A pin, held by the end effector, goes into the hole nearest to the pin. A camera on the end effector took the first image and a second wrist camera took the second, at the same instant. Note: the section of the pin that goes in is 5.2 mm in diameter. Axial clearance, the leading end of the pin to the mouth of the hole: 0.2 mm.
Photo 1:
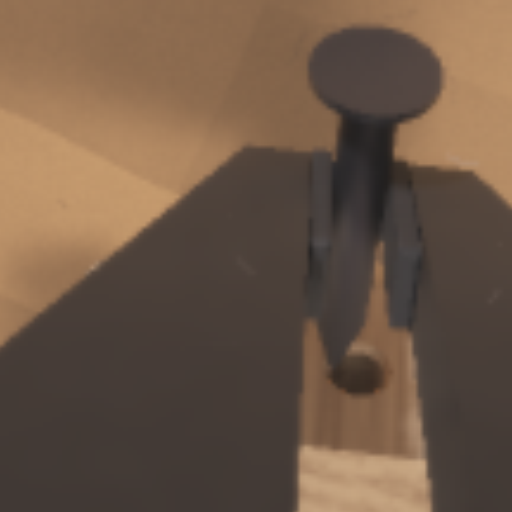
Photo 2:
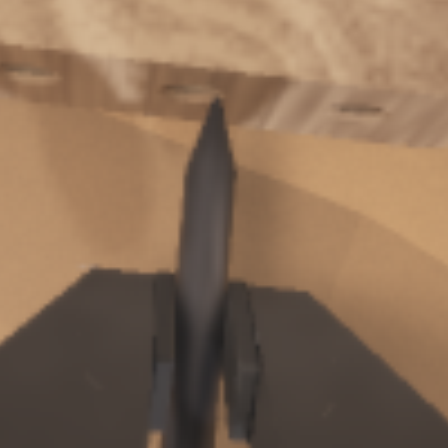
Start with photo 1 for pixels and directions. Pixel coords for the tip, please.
[332, 366]
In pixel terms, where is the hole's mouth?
[357, 369]
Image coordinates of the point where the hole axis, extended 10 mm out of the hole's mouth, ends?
[369, 297]
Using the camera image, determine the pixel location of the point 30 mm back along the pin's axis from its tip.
[364, 151]
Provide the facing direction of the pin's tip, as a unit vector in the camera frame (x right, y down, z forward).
[-0.09, 0.80, 0.59]
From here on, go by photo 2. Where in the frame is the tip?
[217, 98]
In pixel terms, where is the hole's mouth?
[192, 93]
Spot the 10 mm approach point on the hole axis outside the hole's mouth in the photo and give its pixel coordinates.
[182, 190]
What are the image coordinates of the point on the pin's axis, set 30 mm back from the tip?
[191, 396]
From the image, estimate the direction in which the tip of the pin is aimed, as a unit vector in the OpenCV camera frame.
[0.09, -0.94, 0.34]
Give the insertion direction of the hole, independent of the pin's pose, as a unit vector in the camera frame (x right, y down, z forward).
[0.10, -0.96, 0.25]
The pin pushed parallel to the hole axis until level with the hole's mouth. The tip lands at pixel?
[217, 96]
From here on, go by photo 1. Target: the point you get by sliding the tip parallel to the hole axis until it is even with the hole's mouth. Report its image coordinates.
[332, 367]
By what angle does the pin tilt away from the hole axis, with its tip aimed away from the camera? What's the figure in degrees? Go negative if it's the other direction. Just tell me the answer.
5
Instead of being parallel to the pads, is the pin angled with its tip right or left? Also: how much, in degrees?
Right, 1 degree
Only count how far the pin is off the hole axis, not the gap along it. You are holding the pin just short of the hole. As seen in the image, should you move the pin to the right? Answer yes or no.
Yes
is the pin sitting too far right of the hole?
no
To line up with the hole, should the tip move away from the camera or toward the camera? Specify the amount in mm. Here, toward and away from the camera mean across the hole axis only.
Away, 0.3 mm
